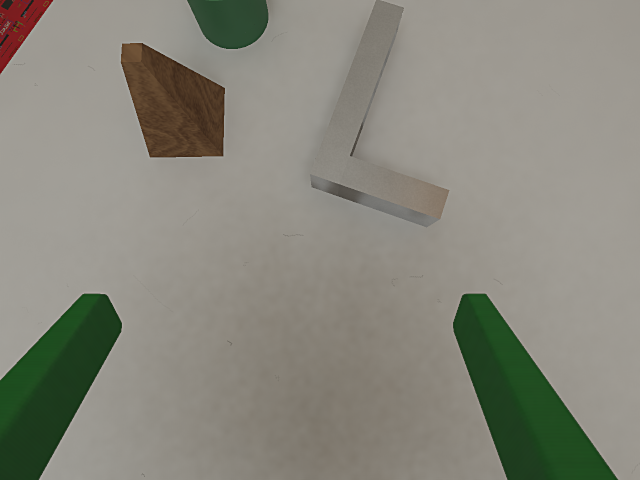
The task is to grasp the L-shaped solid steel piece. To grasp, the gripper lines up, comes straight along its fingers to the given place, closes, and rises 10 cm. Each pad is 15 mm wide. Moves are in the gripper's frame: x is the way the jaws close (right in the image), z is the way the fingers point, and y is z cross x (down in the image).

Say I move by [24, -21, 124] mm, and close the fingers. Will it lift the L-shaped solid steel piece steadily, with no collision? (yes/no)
no
